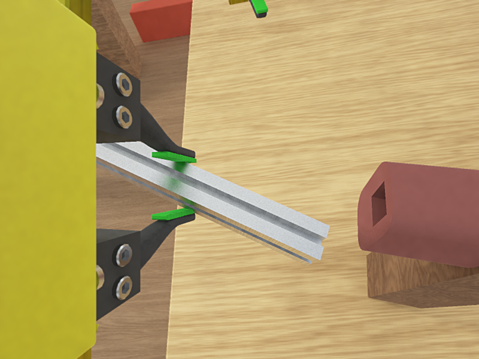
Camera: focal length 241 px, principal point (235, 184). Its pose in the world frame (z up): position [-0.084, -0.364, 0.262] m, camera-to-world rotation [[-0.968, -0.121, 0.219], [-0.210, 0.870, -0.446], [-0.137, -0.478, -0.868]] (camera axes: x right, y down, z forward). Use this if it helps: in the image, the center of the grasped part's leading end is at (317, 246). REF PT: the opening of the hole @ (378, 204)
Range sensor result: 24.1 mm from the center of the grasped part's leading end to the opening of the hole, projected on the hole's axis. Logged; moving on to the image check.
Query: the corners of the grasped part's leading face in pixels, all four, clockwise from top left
(316, 235), (329, 225), (320, 260), (306, 265)

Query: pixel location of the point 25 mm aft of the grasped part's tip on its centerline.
(263, 221)

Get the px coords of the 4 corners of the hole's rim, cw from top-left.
(384, 180), (386, 214), (372, 227), (371, 196)

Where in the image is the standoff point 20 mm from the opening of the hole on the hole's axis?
(330, 198)

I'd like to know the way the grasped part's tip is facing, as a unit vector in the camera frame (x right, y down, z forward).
[0.91, 0.40, -0.12]

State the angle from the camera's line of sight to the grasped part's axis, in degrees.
74

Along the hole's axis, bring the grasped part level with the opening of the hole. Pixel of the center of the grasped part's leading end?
(380, 257)

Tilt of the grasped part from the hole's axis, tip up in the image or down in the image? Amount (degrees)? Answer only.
16° down

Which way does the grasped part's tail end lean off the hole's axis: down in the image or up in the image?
Up

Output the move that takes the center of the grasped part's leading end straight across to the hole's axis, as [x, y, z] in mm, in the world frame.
[0.0, -22.8, 1.0]

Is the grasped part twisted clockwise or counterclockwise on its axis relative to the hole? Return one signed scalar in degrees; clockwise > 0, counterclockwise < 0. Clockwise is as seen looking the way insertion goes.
-1

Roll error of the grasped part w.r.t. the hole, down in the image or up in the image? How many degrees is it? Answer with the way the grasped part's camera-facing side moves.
1° up

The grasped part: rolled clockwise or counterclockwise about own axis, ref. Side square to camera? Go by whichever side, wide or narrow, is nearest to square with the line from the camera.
Counterclockwise

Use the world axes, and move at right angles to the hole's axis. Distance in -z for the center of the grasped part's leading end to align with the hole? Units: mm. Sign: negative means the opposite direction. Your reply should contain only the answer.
-1.0

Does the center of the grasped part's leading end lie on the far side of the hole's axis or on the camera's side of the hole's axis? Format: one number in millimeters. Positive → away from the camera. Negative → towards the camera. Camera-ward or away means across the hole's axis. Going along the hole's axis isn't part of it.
-7.5

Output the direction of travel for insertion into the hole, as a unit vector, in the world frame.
[-1.00, 0.00, 0.00]

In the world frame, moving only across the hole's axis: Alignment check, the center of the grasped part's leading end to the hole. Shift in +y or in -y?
-y

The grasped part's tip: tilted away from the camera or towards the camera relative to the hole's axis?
Away

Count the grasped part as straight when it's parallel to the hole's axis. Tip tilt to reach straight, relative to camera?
7° toward the camera.

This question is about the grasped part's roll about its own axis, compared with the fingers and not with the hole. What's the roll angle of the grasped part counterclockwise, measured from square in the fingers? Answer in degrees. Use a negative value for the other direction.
+29

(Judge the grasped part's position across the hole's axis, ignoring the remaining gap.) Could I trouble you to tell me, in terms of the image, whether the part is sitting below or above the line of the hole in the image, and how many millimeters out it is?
Below, 21.6 mm

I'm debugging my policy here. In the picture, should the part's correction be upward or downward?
Upward
